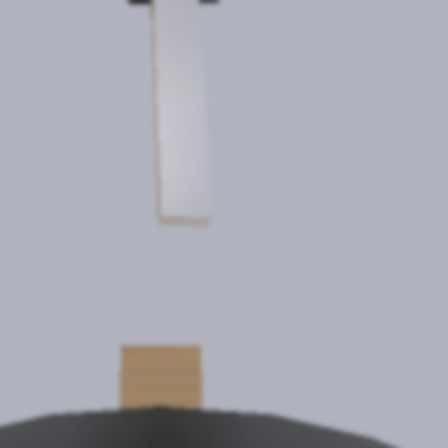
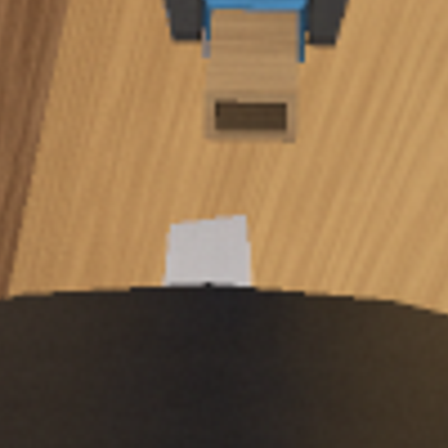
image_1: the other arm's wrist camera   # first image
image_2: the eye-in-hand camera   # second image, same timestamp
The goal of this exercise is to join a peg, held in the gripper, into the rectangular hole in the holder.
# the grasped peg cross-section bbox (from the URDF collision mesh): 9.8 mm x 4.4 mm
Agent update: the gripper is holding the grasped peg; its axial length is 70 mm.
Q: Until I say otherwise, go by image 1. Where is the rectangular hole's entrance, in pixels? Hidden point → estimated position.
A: (160, 357)

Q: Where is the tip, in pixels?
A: (184, 221)

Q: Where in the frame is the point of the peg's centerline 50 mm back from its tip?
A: (174, 10)

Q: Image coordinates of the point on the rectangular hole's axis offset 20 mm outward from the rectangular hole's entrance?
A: (160, 265)

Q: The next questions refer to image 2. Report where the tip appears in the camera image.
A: (210, 235)

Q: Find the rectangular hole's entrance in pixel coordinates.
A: (250, 117)

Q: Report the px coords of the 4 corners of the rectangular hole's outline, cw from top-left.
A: (215, 101), (287, 103), (286, 133), (215, 130)

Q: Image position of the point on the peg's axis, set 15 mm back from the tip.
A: (209, 275)

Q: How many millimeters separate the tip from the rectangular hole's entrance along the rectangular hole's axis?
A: 30.5 mm

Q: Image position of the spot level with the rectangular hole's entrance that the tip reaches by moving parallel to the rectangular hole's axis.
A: (219, 115)

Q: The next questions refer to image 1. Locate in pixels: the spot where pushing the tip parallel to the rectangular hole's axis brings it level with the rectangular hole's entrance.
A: (187, 357)

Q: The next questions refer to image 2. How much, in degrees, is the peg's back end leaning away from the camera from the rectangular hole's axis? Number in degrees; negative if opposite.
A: -17

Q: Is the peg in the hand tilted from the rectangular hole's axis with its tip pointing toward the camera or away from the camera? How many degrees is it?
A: Away, 17 degrees

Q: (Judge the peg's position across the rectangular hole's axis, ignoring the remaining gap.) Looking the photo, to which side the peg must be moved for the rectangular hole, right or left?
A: Right

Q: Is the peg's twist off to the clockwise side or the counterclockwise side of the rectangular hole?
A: counterclockwise

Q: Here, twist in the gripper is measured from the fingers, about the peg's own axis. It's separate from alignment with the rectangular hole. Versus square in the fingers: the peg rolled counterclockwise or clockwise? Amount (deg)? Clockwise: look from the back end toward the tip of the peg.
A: Counterclockwise, 9 degrees

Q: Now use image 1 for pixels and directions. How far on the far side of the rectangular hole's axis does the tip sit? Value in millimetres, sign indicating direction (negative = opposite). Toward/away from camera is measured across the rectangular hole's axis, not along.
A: -0.1

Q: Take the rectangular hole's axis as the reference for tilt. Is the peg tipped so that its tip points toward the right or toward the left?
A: Its tip points toward the right.
